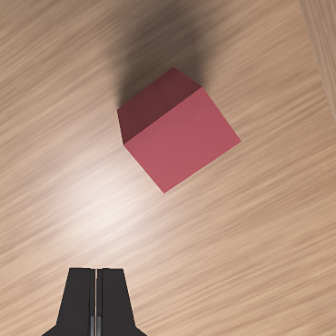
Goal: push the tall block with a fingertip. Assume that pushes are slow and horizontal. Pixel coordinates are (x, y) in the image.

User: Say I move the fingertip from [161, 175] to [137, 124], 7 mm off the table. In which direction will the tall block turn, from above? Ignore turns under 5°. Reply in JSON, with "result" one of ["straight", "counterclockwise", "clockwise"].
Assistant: {"result": "clockwise"}
